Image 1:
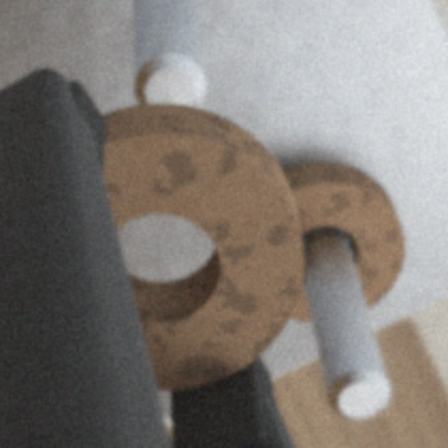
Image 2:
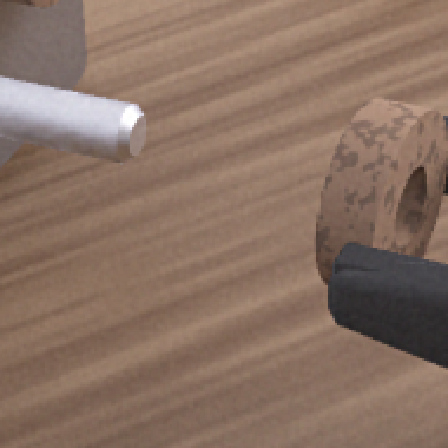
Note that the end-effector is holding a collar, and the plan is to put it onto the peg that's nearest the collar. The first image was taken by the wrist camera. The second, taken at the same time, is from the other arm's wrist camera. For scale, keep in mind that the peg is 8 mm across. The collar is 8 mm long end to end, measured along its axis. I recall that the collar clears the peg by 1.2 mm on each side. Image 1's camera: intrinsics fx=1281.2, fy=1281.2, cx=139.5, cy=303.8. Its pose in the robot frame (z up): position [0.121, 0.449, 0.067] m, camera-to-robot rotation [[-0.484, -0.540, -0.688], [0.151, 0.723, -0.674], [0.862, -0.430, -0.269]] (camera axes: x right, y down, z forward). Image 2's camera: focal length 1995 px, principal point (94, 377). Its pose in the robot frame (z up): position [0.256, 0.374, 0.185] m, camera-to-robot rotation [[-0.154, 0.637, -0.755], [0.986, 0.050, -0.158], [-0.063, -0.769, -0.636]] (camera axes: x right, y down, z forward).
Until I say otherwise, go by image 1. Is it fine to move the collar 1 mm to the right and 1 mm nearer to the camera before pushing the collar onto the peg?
No. Tilt the collar's rear end 3° further from the camera, pivoting on its leading end. Then make that move, and push it straight on.
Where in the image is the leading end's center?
(160, 230)
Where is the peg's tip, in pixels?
(170, 91)
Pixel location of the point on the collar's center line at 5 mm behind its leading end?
(159, 255)
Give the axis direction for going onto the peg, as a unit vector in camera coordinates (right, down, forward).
[0.00, -0.53, 0.85]
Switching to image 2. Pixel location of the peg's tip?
(138, 136)
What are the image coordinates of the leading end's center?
(355, 193)
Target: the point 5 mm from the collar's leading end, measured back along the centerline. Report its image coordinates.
(391, 202)
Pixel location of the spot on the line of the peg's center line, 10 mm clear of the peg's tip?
(207, 150)
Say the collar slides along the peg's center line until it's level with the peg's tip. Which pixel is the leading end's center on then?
(138, 146)
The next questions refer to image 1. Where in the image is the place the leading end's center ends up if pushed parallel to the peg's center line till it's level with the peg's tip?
(157, 99)
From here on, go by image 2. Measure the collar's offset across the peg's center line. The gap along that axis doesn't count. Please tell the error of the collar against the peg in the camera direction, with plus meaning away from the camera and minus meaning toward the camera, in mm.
+1 mm
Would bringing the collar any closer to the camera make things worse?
No
